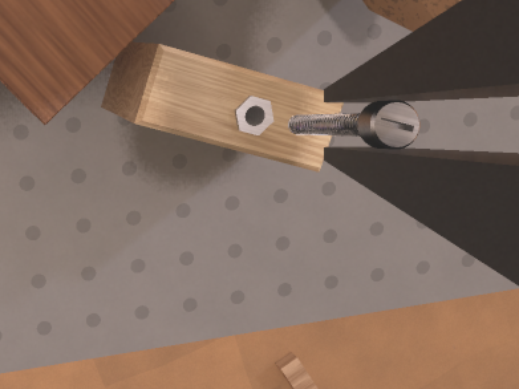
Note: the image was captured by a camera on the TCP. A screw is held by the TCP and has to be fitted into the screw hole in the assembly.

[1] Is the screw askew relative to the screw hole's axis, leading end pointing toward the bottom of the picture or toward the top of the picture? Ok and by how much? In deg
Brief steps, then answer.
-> Leading end at [296, 124]
30 mm back along its center line: [358, 124]
If it were straight, that would be at [367, 143]
The difference has a component of 16.1 px toward the top of the picture
At about 4.03 px/mm, that's 16.1 / 4.03 = 4.0 mm
Its back end leans asin(4.0 / 30) = 8° that way, so its leading end points toward the bottom of the picture
=> 8° down
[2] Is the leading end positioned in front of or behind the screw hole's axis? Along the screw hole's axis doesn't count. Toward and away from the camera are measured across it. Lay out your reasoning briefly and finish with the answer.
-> Leading end at [296, 124], screw hole at [255, 115]
Gap along the axis ≈ 34.9 mm
Pushed straight in, it lands at [239, 109]
Its miss has a component of 16.8 px toward the viewer
Scale that way ≈ 2.6 px/mm
Offset = 16.8 / 2.6 = 6.5 mm
=> In front
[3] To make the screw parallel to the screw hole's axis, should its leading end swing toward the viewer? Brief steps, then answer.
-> If it were straight, the screw would be seen about 33° from end-on
It's seen about 27° from end-on
Its back end leans 33 - 27 = 6° toward the viewer, so its leading end points away from the viewer
=> Yes
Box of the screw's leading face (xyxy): [287, 115, 306, 134]
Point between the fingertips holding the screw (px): [352, 124]
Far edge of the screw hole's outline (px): [264, 118]
